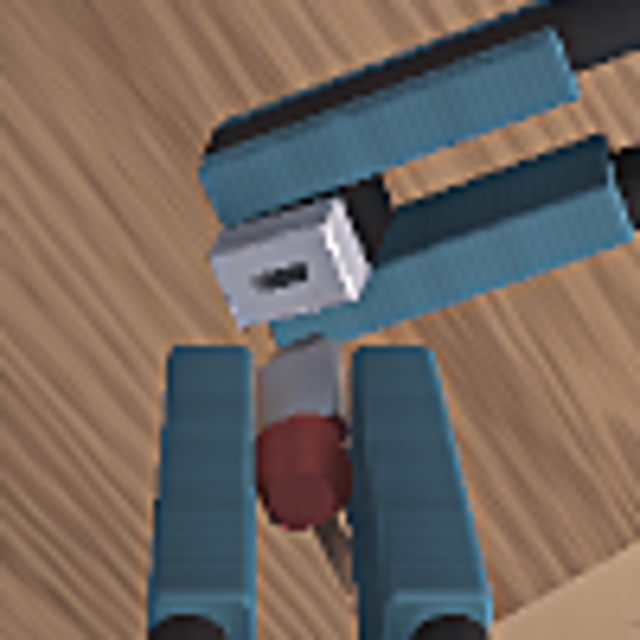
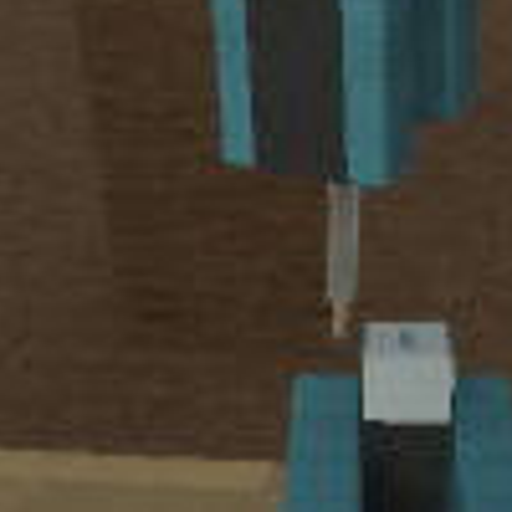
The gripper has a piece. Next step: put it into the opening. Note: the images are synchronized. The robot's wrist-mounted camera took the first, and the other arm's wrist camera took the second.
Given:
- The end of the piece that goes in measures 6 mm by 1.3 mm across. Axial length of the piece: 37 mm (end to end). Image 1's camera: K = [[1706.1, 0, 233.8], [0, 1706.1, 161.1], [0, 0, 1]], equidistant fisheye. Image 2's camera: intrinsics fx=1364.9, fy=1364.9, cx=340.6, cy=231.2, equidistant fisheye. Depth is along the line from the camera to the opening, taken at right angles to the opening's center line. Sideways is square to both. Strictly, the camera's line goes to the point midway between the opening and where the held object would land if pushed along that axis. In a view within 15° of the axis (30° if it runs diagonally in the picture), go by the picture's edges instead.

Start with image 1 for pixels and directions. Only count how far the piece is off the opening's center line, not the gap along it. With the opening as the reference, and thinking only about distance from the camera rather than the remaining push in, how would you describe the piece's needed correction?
Closer to the camera
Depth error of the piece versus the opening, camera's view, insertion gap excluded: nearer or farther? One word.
farther
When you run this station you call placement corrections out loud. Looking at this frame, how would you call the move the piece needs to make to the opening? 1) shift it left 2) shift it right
1
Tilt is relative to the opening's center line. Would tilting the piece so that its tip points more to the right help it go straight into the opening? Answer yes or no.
yes
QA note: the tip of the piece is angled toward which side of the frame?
Left
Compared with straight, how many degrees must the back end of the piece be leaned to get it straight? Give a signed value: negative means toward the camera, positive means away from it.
+13°
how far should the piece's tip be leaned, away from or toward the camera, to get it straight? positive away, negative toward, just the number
-13°
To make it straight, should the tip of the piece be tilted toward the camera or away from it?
The tip should be tilted 13° toward the camera.
